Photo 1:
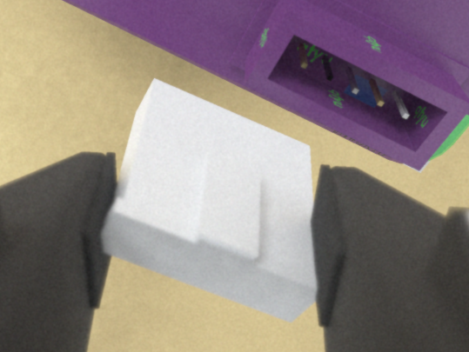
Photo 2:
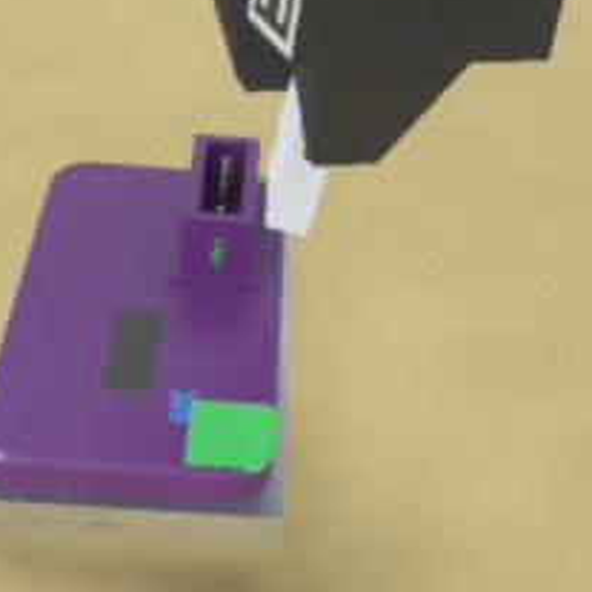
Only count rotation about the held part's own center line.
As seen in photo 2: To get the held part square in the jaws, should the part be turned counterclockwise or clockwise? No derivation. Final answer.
counterclockwise

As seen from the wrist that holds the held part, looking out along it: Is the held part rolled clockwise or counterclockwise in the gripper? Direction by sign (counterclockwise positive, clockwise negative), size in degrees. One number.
-24

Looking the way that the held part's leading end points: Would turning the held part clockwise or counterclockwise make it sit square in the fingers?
counterclockwise

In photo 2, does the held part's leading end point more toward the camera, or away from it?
away
